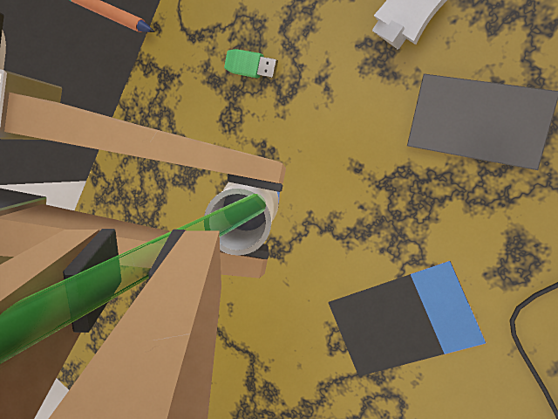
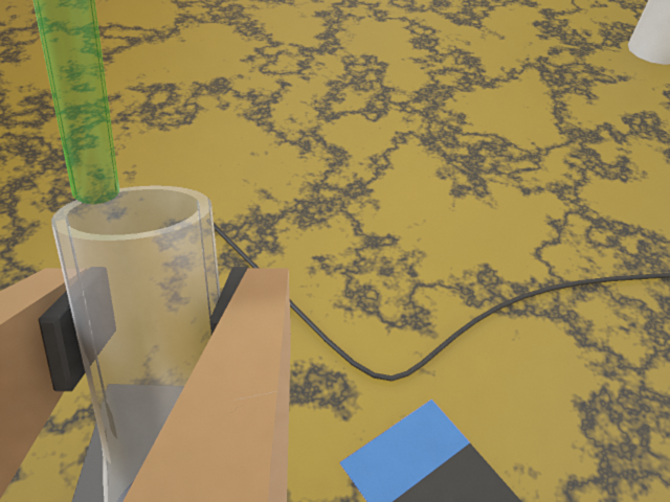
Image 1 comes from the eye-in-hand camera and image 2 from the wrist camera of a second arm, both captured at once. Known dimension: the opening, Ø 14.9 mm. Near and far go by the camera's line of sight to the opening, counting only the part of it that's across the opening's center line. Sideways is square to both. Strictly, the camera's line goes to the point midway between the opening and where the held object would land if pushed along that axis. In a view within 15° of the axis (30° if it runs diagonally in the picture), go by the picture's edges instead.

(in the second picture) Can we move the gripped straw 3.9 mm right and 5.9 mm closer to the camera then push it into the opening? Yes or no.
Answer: No. Swing the gripped straw's rear end 20 deg farther from the camera, pivoting on its tip. Then make that move, and slide it straight in.
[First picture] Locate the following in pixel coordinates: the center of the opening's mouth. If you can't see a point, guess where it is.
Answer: [237, 222]
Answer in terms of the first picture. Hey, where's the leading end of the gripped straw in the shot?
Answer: [256, 203]
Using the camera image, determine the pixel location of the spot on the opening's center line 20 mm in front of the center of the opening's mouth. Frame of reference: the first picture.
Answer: [228, 235]
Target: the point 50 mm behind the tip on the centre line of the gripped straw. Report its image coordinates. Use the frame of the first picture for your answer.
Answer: [140, 263]
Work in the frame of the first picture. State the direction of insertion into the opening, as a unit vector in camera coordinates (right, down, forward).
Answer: [0.01, -0.13, 0.99]
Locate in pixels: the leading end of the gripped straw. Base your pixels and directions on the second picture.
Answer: [96, 190]
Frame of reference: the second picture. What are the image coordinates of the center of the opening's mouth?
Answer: [134, 209]
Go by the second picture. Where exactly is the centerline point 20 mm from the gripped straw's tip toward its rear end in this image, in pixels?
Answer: [69, 30]
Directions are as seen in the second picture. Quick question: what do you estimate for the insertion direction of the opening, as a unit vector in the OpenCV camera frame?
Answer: [0.00, 0.91, 0.42]
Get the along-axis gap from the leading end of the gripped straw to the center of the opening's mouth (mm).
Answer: 1.0 mm
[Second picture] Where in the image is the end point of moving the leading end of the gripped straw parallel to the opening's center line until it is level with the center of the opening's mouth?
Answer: [97, 198]
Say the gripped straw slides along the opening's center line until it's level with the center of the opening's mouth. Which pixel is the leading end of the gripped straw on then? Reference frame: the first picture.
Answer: [256, 203]
